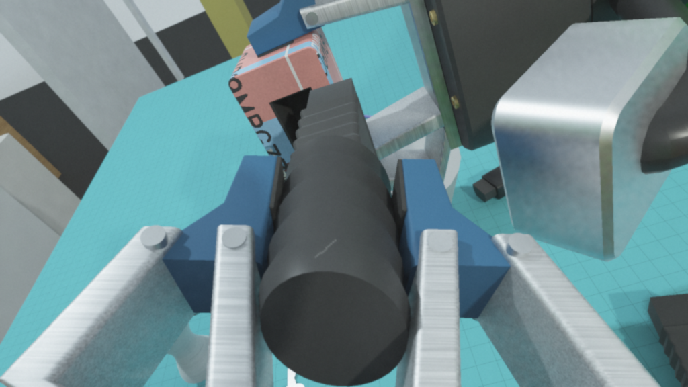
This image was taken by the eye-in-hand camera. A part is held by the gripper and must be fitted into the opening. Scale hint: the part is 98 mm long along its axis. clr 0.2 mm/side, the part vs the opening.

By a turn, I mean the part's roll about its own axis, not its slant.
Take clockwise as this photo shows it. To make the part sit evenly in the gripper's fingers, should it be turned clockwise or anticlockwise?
Clockwise

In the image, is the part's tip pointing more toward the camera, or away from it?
Away

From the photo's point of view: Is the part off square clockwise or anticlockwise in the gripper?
Anticlockwise

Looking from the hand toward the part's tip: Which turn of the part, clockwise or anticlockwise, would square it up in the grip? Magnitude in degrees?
19.4° clockwise
